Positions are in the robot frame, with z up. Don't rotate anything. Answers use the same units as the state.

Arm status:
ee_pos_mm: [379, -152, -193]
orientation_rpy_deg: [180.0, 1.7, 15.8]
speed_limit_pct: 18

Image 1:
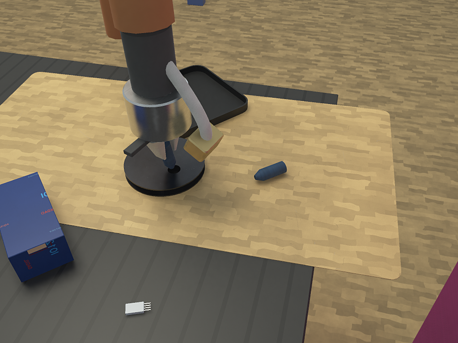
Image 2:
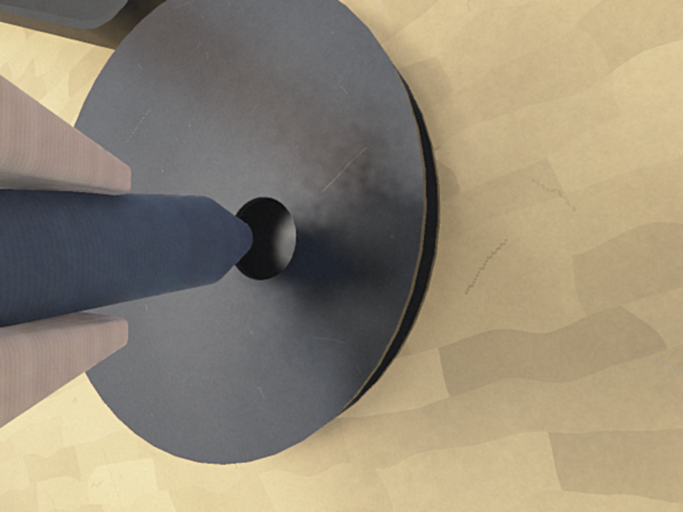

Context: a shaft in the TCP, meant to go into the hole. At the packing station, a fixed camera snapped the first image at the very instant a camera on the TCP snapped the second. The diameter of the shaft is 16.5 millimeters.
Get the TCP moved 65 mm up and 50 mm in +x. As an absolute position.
[429, -152, -128]
